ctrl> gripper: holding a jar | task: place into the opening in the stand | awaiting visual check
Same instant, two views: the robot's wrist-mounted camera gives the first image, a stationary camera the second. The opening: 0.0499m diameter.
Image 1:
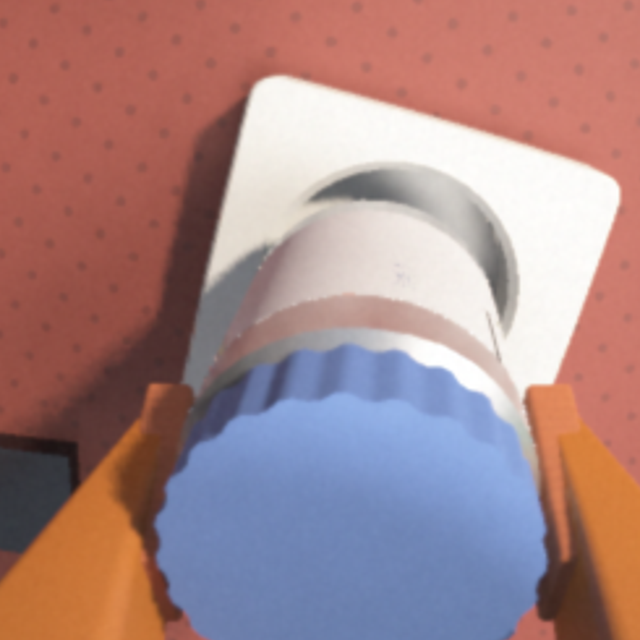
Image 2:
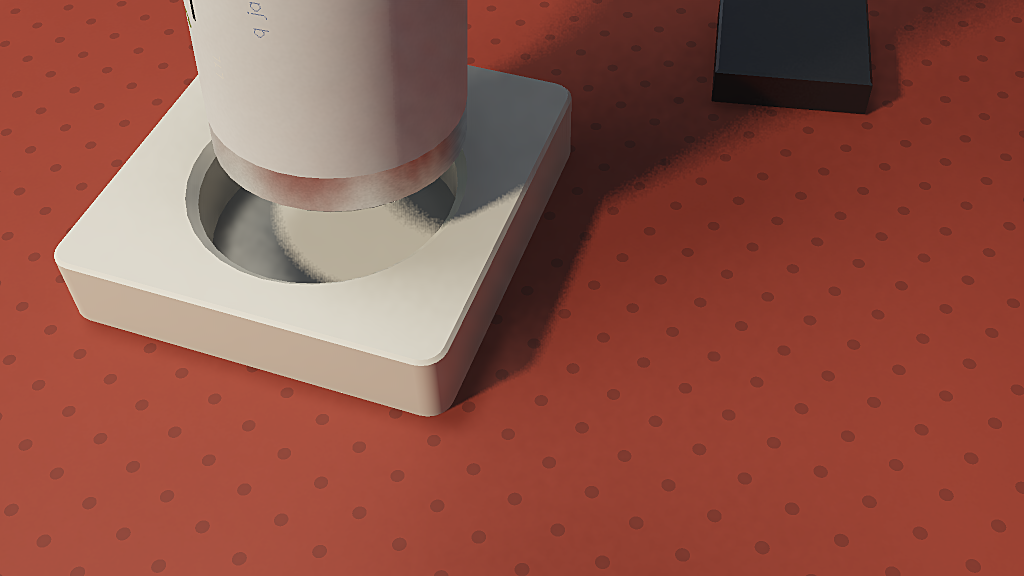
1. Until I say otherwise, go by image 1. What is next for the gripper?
Tilt the jar's back end 3° to the right and 3° nearer to the camera, pivoting on its leading end. Shift the jar 4.0 mm to the right and 1.5 mm nearer to the camera. Then slide it straight in.
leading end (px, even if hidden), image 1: (371, 315)
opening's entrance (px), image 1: (389, 291)
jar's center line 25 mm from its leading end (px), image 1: (366, 372)
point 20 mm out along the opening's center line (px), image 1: (393, 324)
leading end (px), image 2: (341, 134)
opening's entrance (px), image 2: (327, 178)
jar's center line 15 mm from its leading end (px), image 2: (335, 68)
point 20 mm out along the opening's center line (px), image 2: (311, 97)
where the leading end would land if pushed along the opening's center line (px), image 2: (348, 172)
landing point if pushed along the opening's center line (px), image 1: (370, 300)
